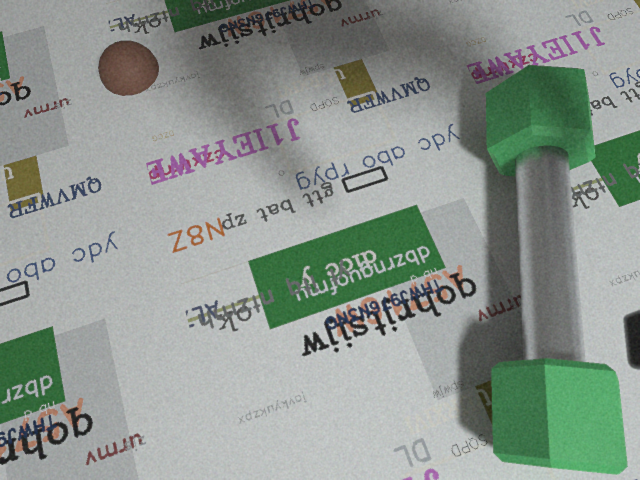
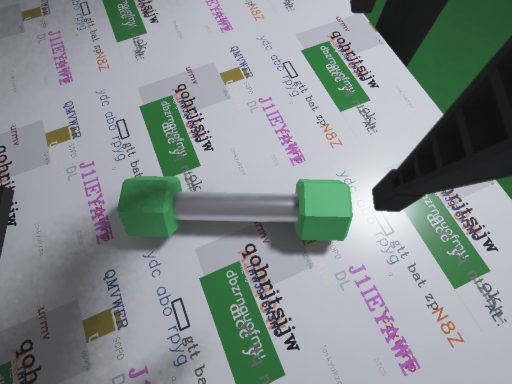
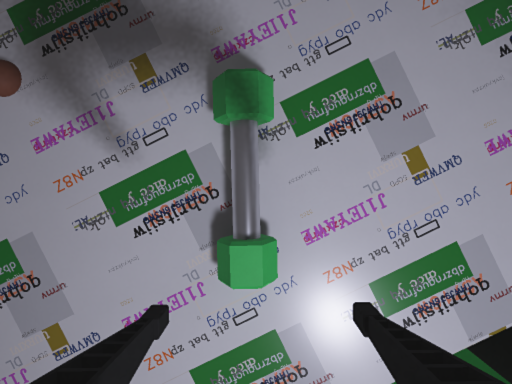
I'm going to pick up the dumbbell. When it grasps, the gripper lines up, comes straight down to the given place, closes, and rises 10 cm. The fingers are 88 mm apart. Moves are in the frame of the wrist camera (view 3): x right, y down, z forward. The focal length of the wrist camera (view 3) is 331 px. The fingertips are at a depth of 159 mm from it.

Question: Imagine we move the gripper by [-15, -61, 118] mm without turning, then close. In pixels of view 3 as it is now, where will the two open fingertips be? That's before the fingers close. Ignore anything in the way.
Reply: [188, 189] and [293, 187]

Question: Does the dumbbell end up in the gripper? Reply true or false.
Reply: false
